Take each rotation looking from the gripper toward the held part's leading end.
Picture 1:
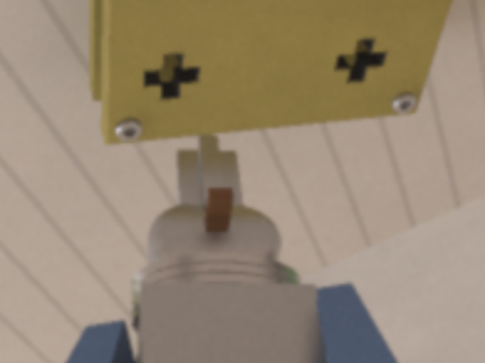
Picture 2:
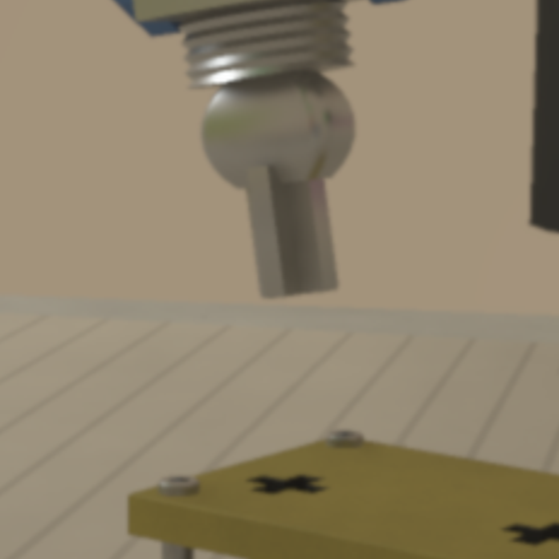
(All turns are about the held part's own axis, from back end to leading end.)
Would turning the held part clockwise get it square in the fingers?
no

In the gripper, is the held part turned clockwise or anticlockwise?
clockwise
